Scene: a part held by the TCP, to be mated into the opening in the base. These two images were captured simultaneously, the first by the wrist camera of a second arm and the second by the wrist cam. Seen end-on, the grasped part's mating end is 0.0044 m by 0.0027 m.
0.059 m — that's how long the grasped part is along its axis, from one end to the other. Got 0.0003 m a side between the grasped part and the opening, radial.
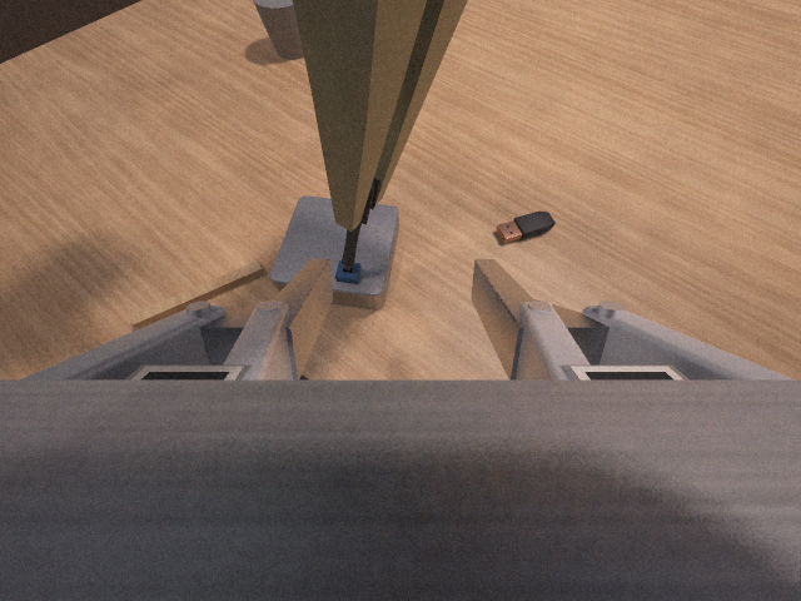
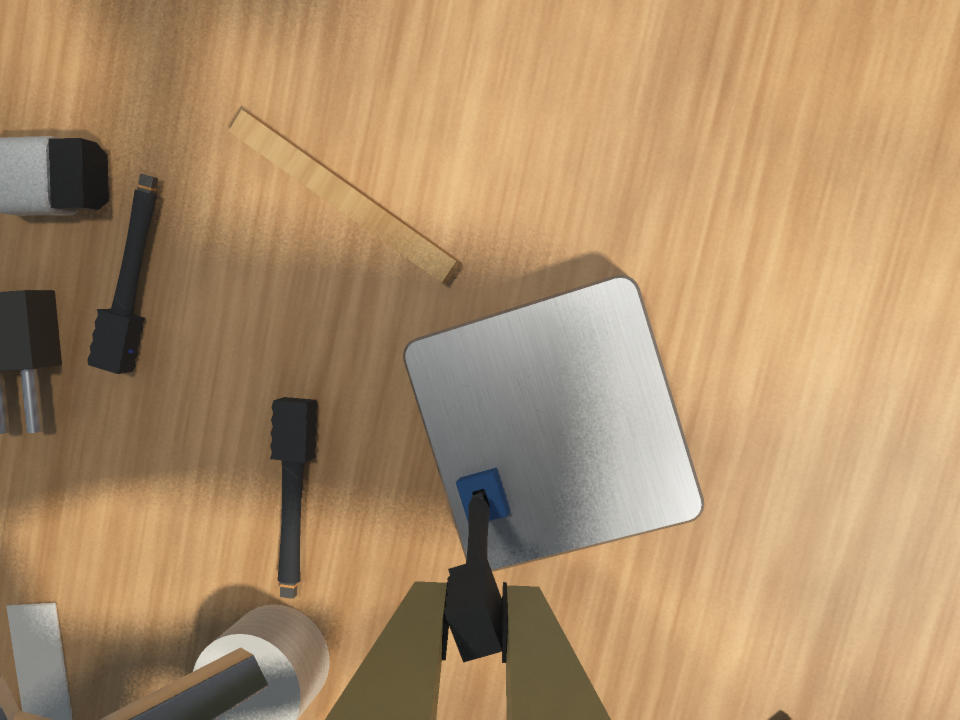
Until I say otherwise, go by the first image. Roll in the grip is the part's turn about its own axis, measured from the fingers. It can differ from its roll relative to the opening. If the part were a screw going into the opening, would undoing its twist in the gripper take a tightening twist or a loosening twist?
It would take a tightening twist of 21 degrees.
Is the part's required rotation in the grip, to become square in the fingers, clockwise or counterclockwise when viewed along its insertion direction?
Clockwise
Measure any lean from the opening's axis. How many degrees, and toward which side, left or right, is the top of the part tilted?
14 degrees, right
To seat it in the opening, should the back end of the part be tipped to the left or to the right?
left
